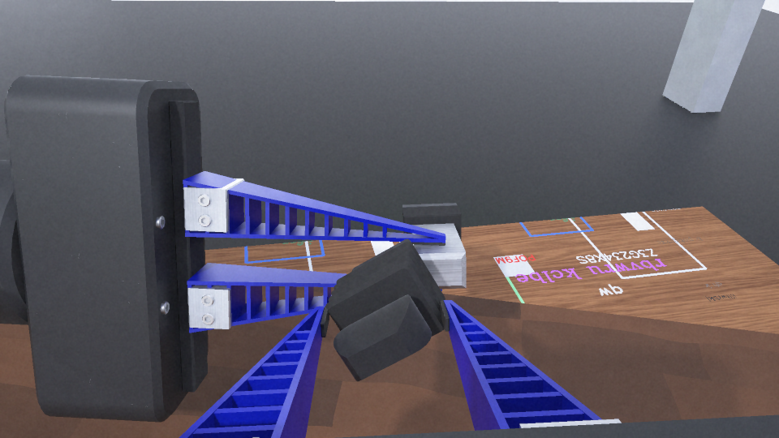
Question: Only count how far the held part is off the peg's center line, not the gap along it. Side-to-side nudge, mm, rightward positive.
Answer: 19 mm

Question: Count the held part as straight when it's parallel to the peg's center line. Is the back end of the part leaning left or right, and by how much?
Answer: Left, 3°

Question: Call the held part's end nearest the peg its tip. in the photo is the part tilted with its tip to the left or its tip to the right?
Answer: right

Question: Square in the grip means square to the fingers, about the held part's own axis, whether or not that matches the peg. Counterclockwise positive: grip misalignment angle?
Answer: +29°

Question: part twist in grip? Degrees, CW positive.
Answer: -29°

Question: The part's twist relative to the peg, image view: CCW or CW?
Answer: CCW

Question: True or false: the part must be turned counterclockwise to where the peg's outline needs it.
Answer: False

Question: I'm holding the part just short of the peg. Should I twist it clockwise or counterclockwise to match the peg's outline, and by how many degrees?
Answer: Clockwise, 29 degrees.
